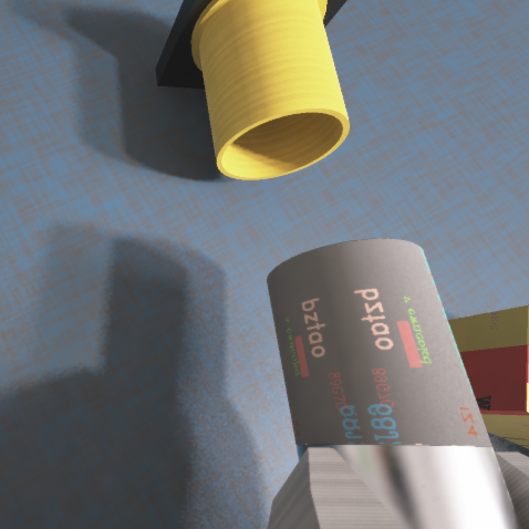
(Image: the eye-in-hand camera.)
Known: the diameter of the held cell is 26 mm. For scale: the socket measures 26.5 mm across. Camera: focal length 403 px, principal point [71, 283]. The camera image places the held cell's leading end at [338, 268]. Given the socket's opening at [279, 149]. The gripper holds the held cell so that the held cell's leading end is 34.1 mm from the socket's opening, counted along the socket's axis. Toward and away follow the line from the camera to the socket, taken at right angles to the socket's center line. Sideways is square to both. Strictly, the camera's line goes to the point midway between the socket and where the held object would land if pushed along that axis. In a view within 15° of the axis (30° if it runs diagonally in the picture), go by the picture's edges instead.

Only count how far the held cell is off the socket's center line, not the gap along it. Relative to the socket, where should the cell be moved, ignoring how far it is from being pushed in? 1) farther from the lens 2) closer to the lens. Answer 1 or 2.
1
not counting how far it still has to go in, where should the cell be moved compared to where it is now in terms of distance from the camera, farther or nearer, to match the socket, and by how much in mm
farther, 8.0 mm
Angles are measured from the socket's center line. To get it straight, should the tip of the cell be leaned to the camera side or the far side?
Lean it 8° to the camera side.
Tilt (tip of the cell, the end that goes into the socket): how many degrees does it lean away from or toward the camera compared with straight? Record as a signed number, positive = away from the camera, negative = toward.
8°
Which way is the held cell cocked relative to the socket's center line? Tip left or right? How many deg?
left, 1°
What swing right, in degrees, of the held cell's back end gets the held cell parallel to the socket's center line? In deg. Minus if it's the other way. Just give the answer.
-1
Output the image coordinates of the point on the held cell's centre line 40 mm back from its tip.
[396, 496]
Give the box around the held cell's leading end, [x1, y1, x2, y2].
[266, 236, 422, 292]
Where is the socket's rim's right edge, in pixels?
[342, 128]
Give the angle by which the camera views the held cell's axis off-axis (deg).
69°
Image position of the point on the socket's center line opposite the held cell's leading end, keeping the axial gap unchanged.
[306, 282]
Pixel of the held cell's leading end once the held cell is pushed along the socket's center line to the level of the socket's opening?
[304, 122]
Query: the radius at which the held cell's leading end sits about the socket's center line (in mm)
10.1 mm
